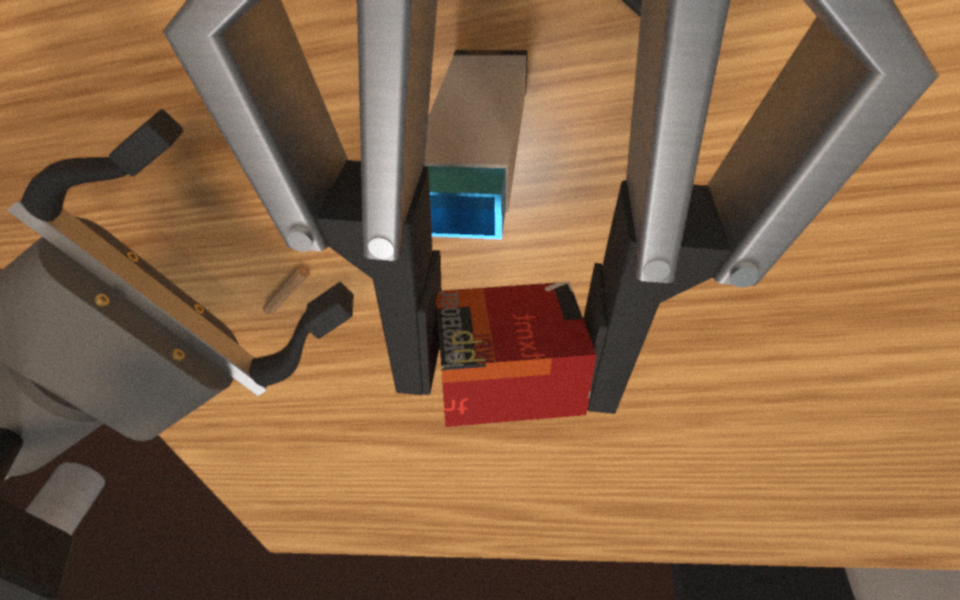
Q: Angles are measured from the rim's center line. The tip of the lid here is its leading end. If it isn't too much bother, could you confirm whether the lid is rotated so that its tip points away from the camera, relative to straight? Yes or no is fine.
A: Yes
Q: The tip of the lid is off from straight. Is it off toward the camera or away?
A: away
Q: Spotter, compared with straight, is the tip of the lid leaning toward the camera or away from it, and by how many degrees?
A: Away from the camera, 5°
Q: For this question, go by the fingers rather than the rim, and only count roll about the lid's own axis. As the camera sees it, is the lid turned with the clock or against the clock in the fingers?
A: against
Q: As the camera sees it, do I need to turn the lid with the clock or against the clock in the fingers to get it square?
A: with
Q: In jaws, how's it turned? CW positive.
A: -2°
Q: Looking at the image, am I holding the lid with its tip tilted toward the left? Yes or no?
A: Yes
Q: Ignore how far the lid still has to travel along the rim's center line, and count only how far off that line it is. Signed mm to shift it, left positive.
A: 18.2 mm
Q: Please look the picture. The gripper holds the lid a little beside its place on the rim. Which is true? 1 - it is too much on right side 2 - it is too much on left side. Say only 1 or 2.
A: 1
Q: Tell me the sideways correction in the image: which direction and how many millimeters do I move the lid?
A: Left, 18.2 mm
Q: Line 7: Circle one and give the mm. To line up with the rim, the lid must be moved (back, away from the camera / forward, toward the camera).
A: Forward, toward the camera, 5.0 mm
